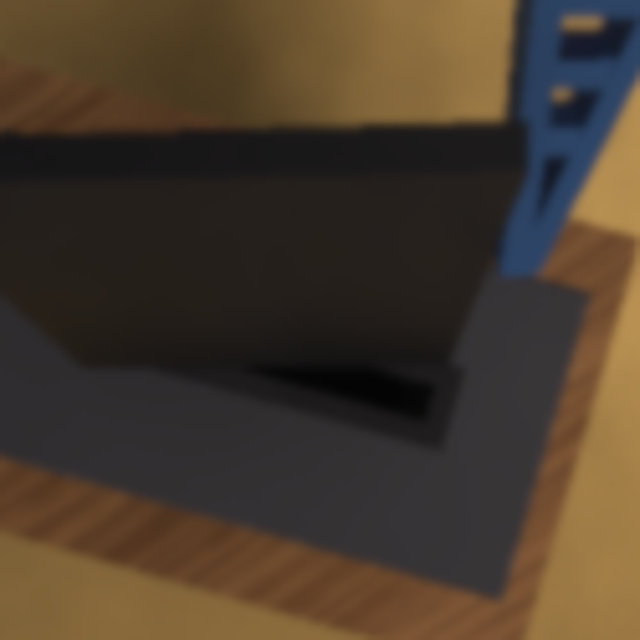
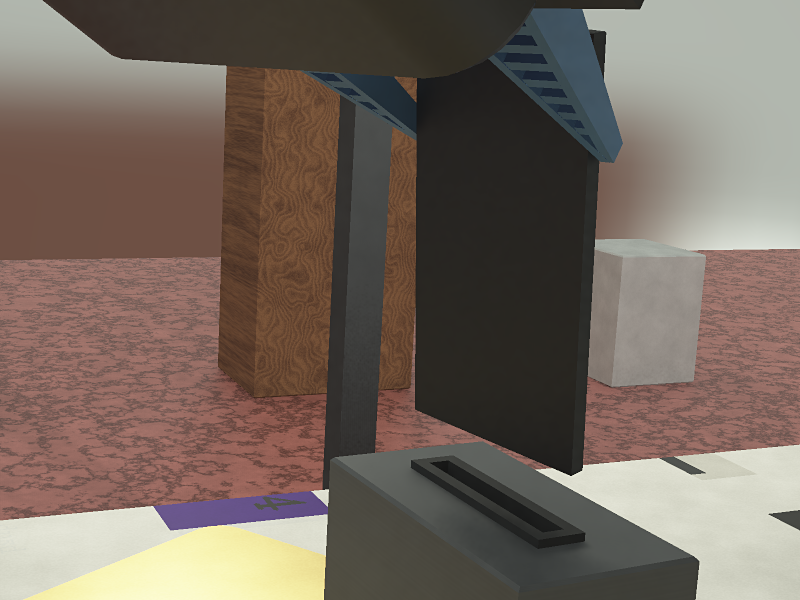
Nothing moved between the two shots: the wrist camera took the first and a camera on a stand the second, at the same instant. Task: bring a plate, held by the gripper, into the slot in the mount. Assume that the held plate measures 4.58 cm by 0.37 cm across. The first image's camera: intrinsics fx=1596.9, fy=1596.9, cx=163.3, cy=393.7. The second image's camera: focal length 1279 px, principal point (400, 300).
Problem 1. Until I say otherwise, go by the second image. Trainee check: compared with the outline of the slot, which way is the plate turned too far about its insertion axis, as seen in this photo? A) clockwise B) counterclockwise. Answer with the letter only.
B
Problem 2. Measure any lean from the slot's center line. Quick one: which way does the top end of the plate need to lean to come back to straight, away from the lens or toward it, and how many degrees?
Away from the lens, 8.9°
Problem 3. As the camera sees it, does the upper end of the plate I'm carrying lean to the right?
No
